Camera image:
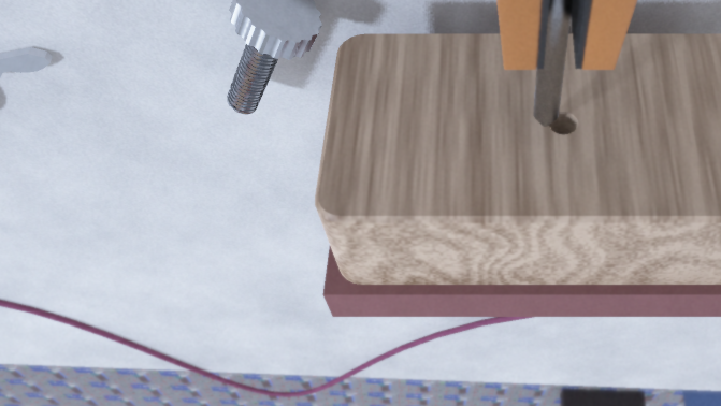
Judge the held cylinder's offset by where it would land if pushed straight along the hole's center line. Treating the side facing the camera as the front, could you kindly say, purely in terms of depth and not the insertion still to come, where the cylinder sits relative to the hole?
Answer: In front of it
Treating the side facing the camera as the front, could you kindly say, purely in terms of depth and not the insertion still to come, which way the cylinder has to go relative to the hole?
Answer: Toward the back
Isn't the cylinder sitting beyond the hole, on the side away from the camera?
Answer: No
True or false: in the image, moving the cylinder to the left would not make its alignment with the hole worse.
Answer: False
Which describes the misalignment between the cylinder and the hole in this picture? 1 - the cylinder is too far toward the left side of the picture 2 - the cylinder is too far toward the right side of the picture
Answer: 1
